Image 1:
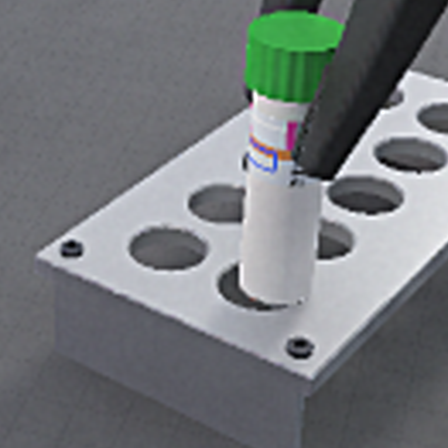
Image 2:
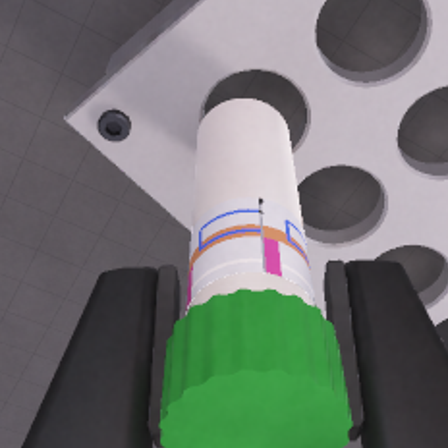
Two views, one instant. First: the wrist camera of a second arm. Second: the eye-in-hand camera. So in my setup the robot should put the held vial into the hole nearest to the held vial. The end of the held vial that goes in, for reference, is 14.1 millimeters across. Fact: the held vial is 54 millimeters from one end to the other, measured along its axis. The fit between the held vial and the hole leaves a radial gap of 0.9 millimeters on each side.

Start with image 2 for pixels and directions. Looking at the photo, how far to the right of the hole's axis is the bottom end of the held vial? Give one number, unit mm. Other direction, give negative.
-1.9

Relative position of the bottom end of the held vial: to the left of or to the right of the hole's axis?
left

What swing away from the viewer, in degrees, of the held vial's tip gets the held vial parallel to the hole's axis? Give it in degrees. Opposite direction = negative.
1.3

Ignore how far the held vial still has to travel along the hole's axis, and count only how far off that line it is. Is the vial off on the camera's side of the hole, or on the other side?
the other side

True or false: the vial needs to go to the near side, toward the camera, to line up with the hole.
True
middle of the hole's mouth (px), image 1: [259, 284]
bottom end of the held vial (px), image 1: [275, 287]
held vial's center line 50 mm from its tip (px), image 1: [296, 50]
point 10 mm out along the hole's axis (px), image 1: [262, 241]
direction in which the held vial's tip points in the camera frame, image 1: [0.01, 0.89, 0.45]
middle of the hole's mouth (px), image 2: [255, 120]
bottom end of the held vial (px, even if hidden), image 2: [243, 136]
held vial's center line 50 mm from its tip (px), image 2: [254, 399]
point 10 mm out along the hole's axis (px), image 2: [257, 153]
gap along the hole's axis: 0.3 mm
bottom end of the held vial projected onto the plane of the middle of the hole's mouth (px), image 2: [243, 135]
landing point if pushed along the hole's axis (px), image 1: [275, 288]

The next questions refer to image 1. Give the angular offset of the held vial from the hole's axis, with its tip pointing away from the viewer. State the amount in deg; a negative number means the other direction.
-1.1

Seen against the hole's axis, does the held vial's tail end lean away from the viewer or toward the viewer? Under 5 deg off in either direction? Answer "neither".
neither
